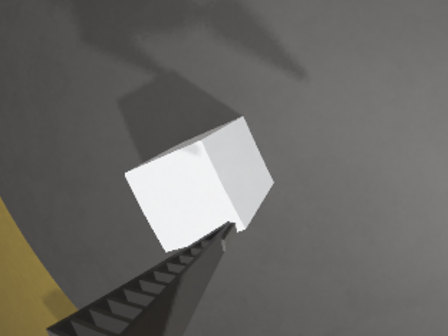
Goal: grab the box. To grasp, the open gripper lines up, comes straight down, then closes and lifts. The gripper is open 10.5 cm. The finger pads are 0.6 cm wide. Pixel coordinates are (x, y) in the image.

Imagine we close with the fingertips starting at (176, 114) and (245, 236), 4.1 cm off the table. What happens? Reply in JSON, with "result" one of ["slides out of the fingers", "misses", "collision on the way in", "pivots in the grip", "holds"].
{"result": "holds"}
